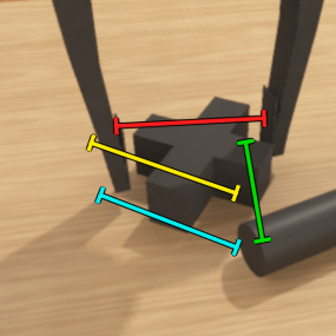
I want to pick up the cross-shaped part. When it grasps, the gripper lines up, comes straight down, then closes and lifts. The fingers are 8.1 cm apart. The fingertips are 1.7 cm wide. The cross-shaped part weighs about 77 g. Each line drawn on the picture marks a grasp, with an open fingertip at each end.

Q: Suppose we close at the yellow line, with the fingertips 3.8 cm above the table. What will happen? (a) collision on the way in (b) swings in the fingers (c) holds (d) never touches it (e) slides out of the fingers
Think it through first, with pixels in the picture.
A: Open fingertips: (91, 142) and (235, 193)
Way in: clear.
Between the pads: nothing. They close 1.0 cm short of it.
Answer: d
